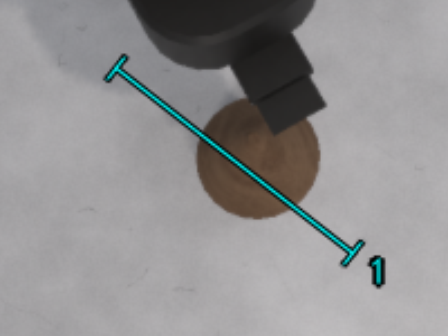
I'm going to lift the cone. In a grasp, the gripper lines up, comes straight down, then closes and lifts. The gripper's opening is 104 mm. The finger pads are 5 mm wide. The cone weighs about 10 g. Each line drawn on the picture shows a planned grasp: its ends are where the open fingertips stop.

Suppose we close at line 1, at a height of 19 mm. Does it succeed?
No.
